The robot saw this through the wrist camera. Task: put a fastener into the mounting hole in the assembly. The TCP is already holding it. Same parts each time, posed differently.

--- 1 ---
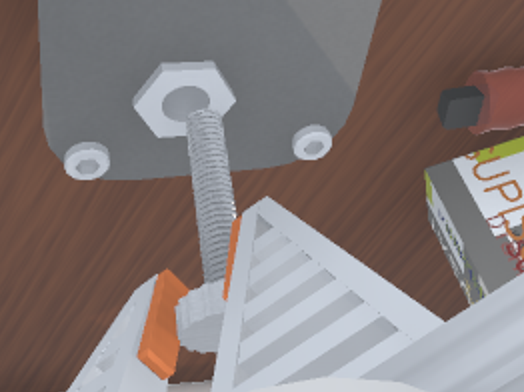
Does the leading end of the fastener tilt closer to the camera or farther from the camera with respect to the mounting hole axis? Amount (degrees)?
9.2° closer
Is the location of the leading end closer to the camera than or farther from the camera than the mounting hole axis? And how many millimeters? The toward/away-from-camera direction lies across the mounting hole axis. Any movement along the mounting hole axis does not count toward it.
2.9 mm farther
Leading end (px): [203, 118]
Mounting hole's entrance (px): [185, 104]
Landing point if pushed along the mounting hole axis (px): [202, 116]
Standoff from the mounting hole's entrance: 0.6 mm

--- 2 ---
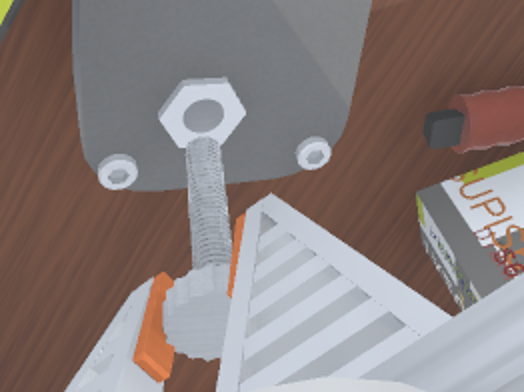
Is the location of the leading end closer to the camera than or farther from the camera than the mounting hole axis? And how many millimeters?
3.1 mm closer
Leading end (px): [202, 149]
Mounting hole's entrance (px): [203, 116]
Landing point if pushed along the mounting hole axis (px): [189, 104]
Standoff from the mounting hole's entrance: 10.8 mm

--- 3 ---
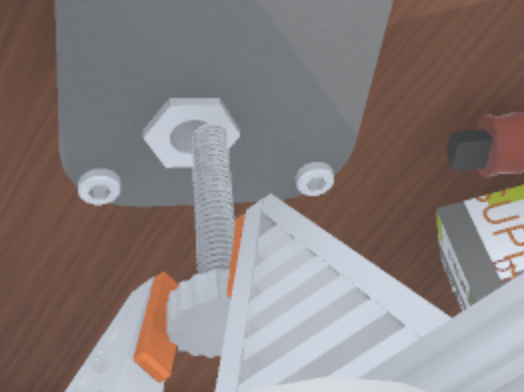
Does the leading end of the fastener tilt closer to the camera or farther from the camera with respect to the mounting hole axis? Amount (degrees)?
2.4° closer
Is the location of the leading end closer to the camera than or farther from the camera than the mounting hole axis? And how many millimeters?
1.6 mm closer
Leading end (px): [209, 135]
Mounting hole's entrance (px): [192, 137]
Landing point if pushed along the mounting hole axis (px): [208, 126]
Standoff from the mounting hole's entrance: 1.8 mm

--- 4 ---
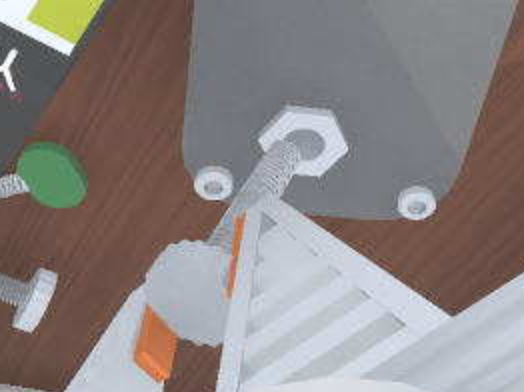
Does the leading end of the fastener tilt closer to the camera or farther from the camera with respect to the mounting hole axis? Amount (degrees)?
5.5° farther
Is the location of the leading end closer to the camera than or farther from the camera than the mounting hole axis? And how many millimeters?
3.9 mm closer
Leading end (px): [285, 153]
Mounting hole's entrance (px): [303, 145]
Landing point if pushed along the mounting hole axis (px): [285, 124]
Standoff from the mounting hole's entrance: 6.3 mm

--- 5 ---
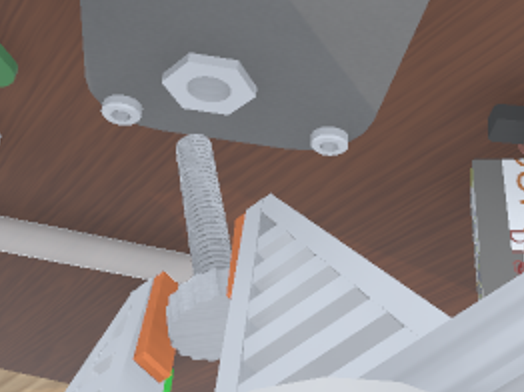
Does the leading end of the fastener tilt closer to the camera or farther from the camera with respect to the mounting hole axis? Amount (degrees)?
17.9° farther
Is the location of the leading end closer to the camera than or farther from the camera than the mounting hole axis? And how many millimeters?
2.4 mm farther
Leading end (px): [193, 145]
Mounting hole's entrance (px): [208, 89]
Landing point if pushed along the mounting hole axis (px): [202, 97]
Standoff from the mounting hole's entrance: 8.1 mm

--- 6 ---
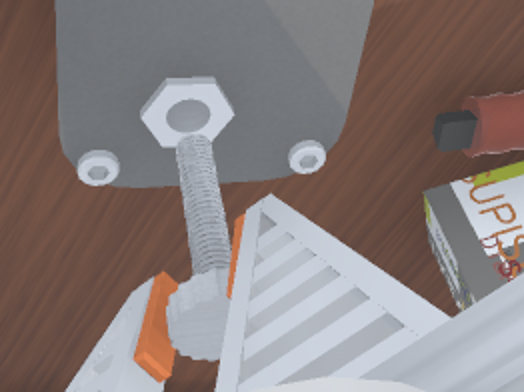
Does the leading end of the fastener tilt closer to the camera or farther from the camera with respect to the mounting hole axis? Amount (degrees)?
0.0°
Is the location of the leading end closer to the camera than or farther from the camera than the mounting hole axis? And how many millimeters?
0.0 mm
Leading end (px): [193, 145]
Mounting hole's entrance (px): [188, 116]
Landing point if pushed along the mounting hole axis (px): [188, 116]
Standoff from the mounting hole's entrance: 6.3 mm

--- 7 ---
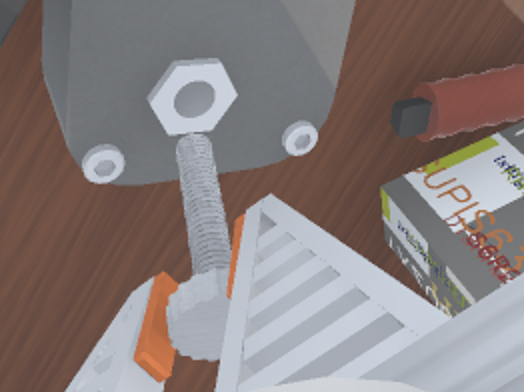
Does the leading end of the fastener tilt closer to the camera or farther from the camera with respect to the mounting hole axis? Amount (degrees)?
0.8° closer
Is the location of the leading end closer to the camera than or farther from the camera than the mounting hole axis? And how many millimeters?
0.6 mm farther
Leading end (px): [193, 145]
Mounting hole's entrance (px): [194, 99]
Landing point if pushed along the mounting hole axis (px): [175, 114]
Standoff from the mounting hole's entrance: 8.1 mm

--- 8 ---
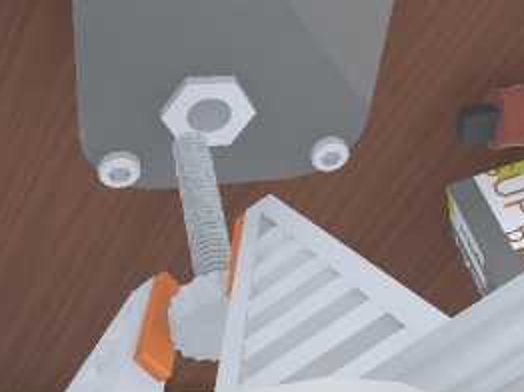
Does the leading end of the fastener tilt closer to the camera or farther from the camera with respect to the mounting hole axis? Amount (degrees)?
1.6° closer
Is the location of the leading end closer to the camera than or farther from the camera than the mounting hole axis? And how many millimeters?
0.3 mm farther
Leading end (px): [190, 143]
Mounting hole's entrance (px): [209, 115]
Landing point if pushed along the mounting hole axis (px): [186, 122]
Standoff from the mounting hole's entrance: 4.6 mm
